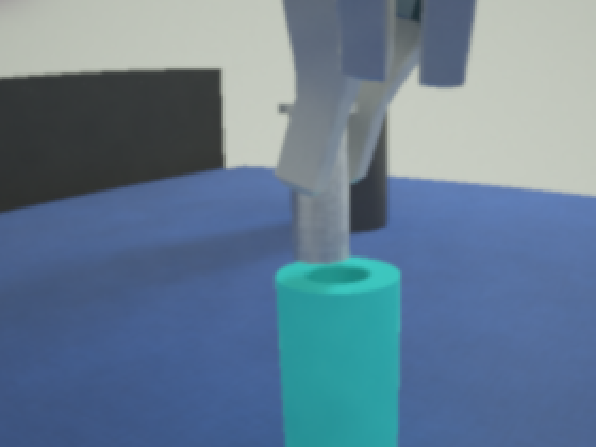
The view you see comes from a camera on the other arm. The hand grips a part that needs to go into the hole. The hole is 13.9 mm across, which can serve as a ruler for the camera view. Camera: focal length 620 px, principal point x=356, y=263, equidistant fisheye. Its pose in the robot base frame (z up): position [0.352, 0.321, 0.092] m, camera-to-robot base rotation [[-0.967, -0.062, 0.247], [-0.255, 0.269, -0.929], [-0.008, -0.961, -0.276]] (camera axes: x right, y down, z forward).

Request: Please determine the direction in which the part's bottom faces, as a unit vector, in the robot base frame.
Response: [0.00, 0.00, -1.00]
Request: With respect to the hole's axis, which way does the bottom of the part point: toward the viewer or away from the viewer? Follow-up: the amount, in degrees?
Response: 0 deg
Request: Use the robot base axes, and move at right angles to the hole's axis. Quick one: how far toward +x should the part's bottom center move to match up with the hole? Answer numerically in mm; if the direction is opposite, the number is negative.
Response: -3.1
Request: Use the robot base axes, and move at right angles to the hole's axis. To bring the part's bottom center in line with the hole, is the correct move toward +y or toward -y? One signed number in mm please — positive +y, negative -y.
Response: -2.0
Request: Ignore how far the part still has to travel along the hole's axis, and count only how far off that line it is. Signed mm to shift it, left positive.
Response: -3.6 mm
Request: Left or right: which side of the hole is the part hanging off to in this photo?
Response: left
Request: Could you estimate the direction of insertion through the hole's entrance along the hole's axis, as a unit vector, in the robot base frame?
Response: [0.00, 0.00, -1.00]
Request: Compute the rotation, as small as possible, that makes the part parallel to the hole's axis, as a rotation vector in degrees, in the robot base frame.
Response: [0, 0, 0]
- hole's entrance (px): x=337, y=273
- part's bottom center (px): x=321, y=256
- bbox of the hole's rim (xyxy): [306, 265, 369, 283]
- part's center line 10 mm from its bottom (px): x=320, y=211
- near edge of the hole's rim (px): x=338, y=283
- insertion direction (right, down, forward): [0.01, 0.96, 0.28]
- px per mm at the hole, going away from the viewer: 1.3
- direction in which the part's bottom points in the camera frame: [0.01, 0.96, 0.28]
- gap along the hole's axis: 4.4 mm
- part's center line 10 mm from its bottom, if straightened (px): x=320, y=211
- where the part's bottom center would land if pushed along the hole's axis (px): x=321, y=275
